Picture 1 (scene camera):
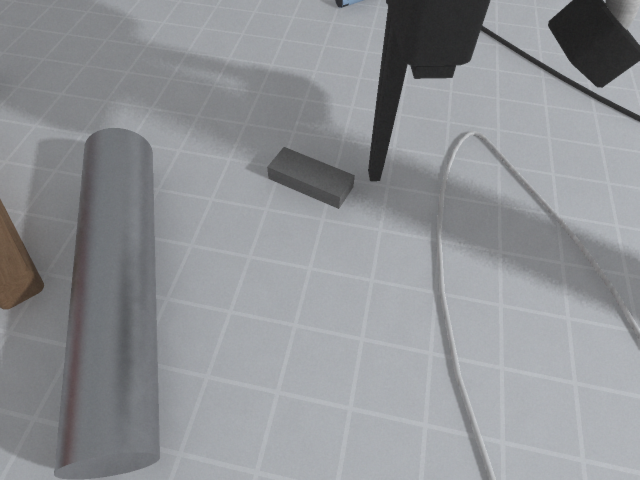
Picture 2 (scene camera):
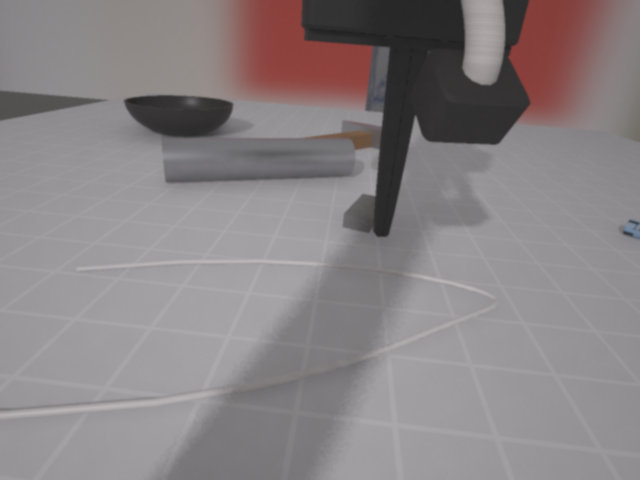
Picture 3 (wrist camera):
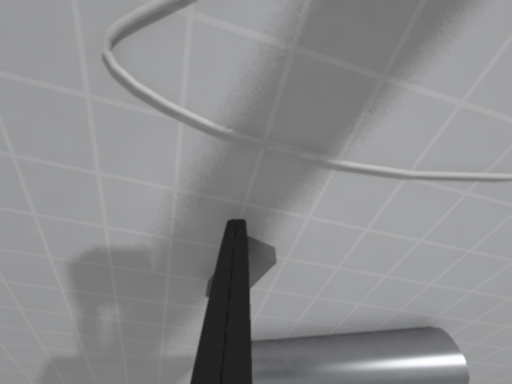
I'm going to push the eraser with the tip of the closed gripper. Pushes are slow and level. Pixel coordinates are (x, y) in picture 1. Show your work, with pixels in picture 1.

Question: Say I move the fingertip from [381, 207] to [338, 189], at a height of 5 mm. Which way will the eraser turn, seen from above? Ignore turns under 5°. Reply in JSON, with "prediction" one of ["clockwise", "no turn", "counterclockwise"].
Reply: Center of mass: [310, 177]
The line of the push goes through the center of mass.
That leaves almost no lever to turn it.
Answer: {"prediction": "no turn"}
